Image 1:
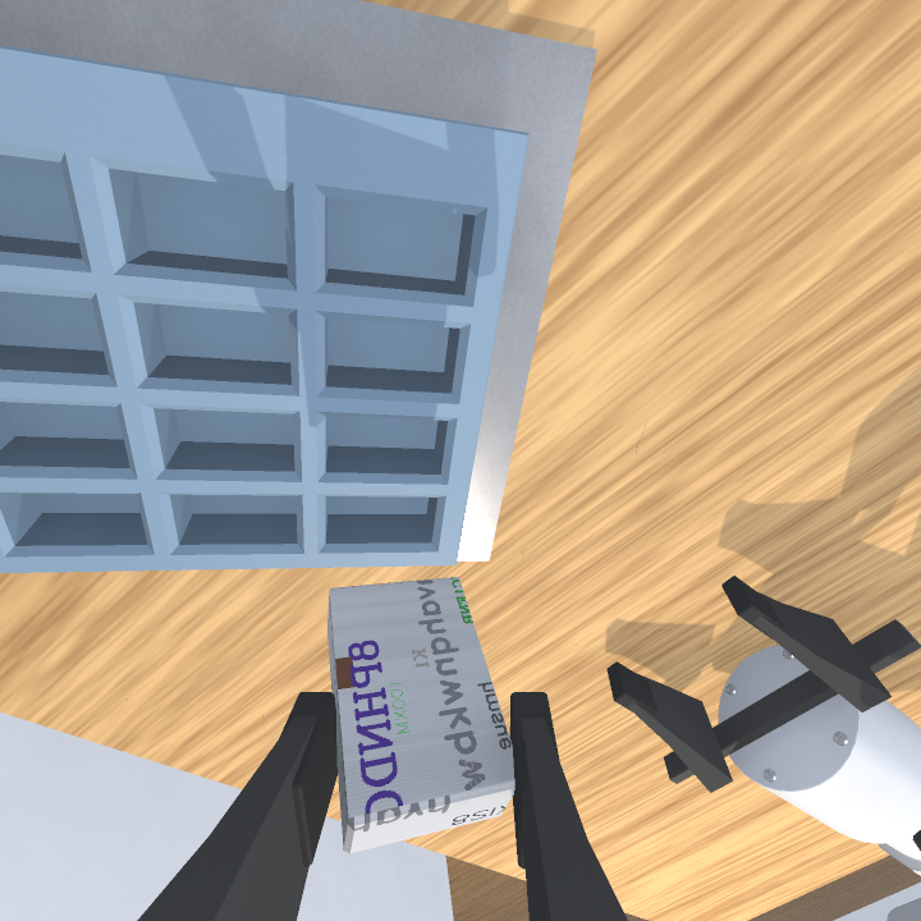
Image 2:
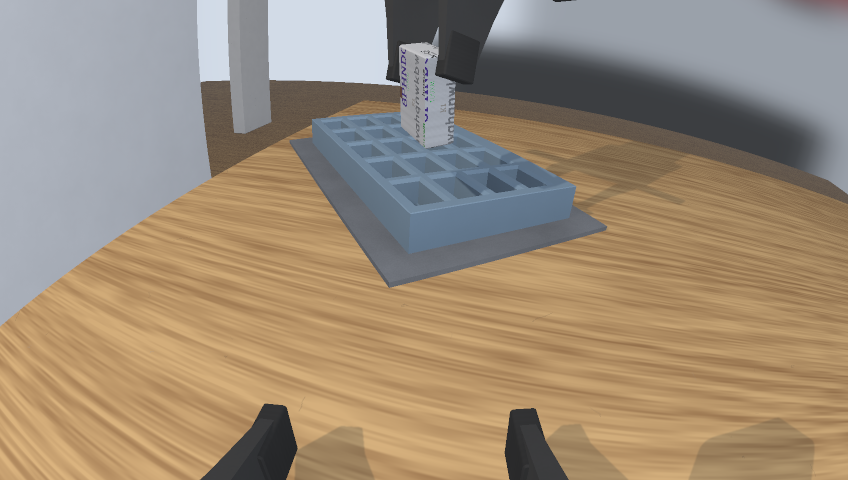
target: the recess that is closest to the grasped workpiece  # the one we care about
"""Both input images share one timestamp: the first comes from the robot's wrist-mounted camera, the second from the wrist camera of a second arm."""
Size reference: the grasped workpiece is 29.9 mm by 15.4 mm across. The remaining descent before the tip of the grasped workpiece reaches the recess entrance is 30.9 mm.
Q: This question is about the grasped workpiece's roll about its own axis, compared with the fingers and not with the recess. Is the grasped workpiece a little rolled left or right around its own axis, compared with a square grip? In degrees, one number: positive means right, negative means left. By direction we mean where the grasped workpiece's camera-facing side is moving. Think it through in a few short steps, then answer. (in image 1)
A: Across its tip, its midline runs from x=332, y=606 to x=448, y=594
Square in the fingers, that would run from x=333, y=614 to x=449, y=586
So it's rolled about 13° right
So: 13
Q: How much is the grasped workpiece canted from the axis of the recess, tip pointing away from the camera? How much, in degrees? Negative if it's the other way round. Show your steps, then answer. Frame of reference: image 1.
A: If it were straight, the grasped workpiece would be seen about 47° from end-on
It's seen about 55° from end-on
Its back end leans 55 - 47 = 8° farther from the camera, so its tip points closer to the camera
So: -8
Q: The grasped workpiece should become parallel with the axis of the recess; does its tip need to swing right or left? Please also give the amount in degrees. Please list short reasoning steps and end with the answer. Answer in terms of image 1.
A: Tip at x=392, y=600
30 mm back along its center line: x=416, y=726
If it were straight, that would be at x=401, y=718
The difference has a component of 15.1 px right
At about 5.24 px/mm, that's 15.1 / 5.24 = 2.9 mm
Its back end leans asin(2.9 / 30) = 6° that way, so its tip points left
So: Right, 6°
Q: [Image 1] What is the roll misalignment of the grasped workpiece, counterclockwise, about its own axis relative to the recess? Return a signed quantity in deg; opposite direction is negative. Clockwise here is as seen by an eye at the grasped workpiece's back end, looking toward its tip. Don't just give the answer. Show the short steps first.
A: Across its tip, its midline runs from x=332, y=606 to x=448, y=594
Matched to the recess, that would run from x=332, y=607 to x=448, y=593
So it's rolled about 2° clockwise
So: -2
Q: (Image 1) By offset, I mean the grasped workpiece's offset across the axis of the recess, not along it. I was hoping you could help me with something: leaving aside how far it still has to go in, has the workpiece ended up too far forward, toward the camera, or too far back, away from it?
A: forward
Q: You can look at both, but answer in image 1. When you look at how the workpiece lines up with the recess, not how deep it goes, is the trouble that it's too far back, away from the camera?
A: No
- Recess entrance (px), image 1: x=381, y=524
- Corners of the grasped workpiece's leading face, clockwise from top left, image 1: x=333, y=587, x=453, y=577, x=443, y=610, x=331, y=623
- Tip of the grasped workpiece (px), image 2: x=426, y=135
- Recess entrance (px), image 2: x=418, y=189
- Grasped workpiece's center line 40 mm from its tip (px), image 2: x=426, y=60
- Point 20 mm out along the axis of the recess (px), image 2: x=420, y=155
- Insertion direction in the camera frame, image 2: [-0.06, 0.86, 0.50]
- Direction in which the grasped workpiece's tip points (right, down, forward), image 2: [0.00, 0.78, 0.63]
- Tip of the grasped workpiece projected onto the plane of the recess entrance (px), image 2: x=422, y=190
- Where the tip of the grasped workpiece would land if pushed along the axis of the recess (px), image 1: x=386, y=519
